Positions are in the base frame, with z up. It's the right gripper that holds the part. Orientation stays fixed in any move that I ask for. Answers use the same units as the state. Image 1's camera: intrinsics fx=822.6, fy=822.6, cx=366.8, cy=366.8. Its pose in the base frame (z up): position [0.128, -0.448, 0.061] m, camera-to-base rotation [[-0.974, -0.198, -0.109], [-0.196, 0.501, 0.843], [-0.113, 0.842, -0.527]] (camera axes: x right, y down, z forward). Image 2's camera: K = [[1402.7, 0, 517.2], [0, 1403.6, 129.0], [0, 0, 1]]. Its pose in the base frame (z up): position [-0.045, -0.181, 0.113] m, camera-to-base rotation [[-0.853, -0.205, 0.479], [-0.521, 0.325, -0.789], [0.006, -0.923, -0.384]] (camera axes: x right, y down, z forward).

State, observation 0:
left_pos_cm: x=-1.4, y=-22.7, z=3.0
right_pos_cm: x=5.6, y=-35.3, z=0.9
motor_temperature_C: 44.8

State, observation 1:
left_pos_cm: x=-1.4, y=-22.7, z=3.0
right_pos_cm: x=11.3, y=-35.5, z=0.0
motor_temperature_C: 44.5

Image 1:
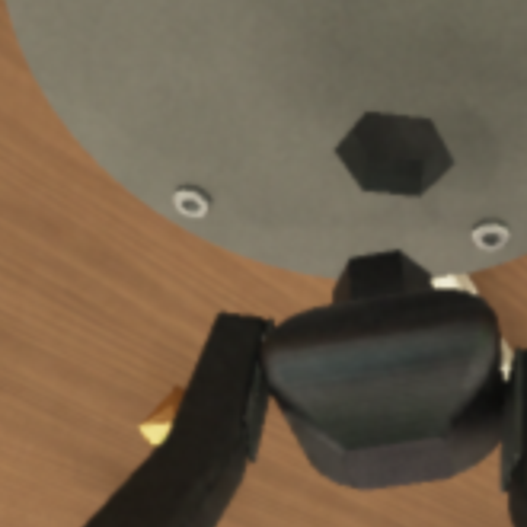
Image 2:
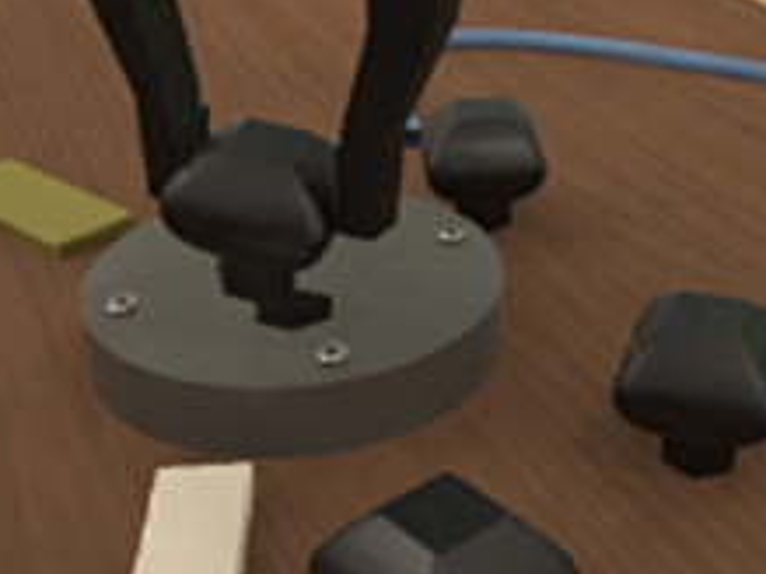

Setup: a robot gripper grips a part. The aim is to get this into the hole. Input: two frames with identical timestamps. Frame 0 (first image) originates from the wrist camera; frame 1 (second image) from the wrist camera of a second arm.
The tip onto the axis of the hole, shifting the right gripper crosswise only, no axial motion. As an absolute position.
x=11.5, y=-36.8, z=0.0
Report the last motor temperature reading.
44.5 C
